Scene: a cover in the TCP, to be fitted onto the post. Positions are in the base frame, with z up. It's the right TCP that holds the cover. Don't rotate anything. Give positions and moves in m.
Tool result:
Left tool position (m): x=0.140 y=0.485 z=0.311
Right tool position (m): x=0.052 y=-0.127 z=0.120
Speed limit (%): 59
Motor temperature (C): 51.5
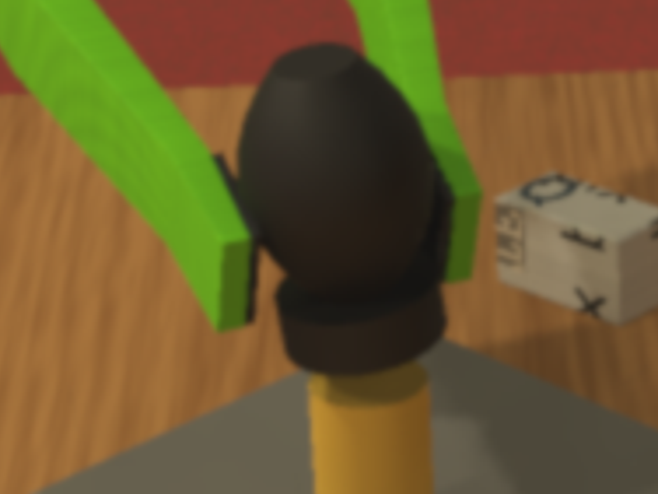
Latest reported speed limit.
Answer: 59%
